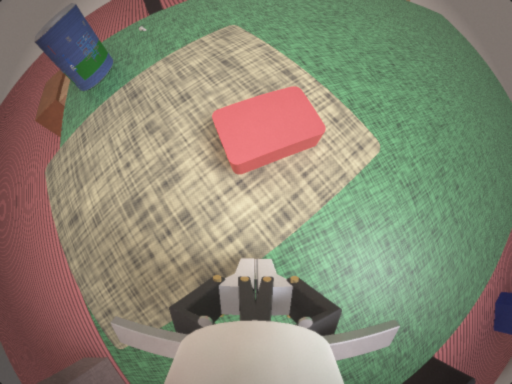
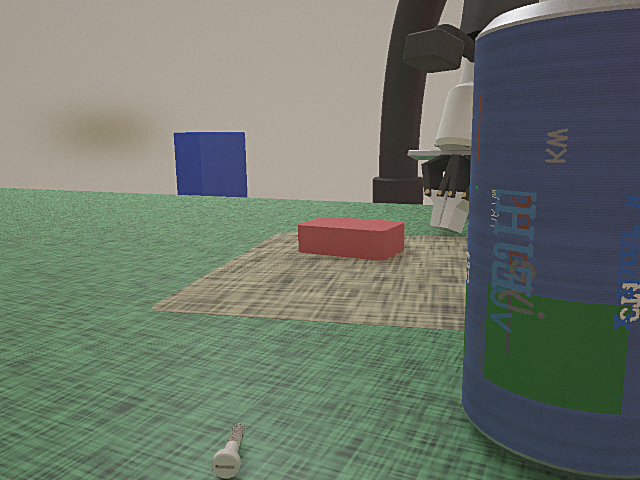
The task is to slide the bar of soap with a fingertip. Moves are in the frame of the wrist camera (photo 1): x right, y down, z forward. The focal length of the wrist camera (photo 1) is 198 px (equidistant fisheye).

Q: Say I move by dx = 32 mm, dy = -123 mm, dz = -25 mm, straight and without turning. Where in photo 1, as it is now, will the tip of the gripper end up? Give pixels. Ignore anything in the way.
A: (307, 82)

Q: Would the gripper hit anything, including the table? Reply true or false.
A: false

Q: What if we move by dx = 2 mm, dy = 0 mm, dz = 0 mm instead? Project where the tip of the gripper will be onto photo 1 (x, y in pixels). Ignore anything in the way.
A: (258, 271)
